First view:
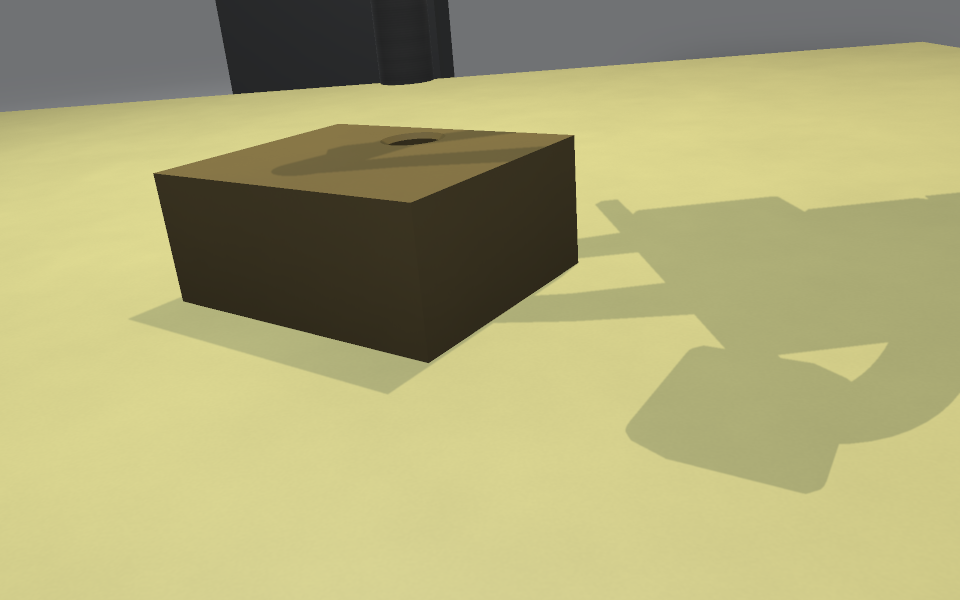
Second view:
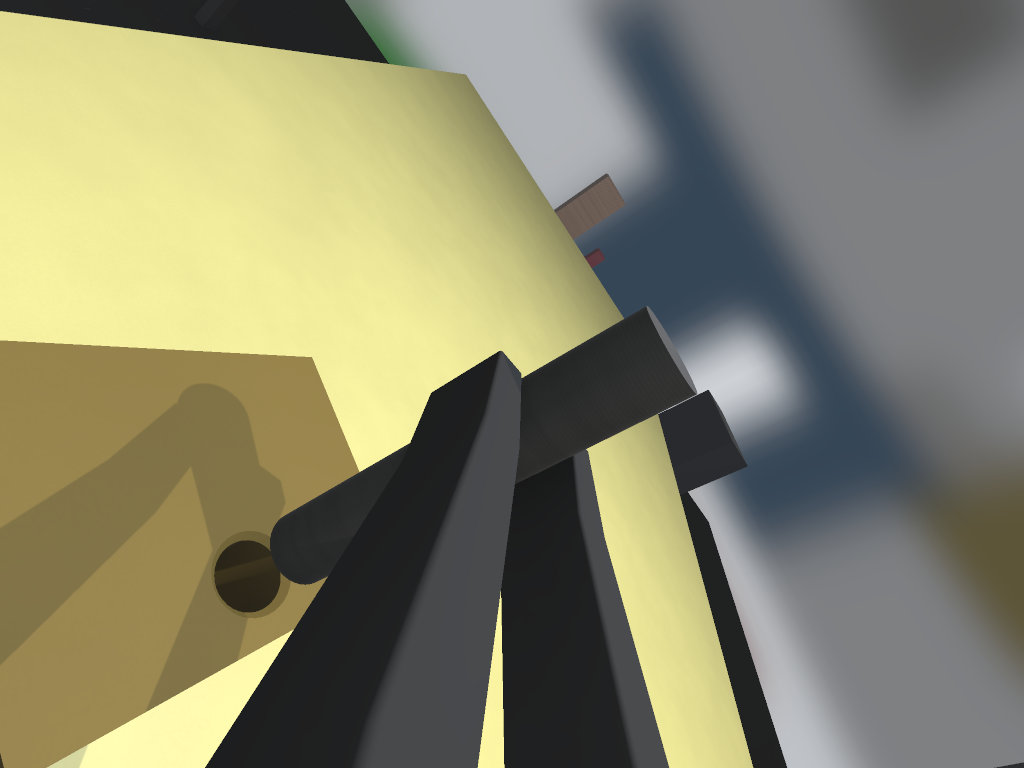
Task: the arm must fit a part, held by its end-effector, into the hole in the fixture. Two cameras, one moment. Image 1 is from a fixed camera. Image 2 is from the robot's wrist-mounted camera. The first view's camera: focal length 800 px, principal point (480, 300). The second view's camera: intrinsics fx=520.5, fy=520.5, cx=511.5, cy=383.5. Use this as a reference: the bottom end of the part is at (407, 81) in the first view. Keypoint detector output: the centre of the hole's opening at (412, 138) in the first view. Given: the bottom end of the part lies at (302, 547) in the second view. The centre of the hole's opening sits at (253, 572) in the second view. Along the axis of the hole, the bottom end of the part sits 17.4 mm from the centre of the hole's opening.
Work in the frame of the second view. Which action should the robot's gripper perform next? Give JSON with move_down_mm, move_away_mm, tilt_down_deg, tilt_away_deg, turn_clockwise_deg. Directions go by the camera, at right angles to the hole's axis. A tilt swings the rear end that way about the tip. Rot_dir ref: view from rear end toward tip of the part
{"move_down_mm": -0.2, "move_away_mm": 0.1, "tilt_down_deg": 0, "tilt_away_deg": 0, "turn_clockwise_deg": 0}
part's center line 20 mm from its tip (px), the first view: (399, 11)
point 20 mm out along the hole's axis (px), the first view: (405, 72)
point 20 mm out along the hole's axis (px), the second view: (310, 542)
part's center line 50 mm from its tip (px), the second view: (477, 453)
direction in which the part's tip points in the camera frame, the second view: [-0.81, 0.47, 0.36]
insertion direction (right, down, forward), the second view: [-0.81, 0.47, 0.36]
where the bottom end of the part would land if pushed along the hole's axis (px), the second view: (253, 573)
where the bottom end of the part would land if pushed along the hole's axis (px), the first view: (413, 138)
